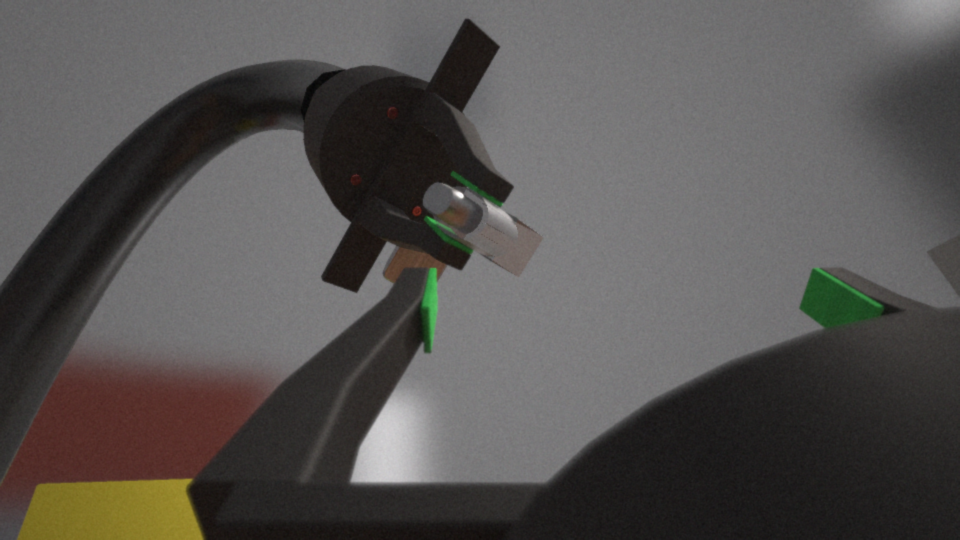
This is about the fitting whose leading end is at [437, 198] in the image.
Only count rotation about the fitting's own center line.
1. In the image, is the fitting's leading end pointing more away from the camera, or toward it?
Toward
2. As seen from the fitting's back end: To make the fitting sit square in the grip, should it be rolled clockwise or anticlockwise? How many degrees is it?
5 degrees anticlockwise
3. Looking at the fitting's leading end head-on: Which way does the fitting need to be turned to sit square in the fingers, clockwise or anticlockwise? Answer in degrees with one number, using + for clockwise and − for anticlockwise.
5
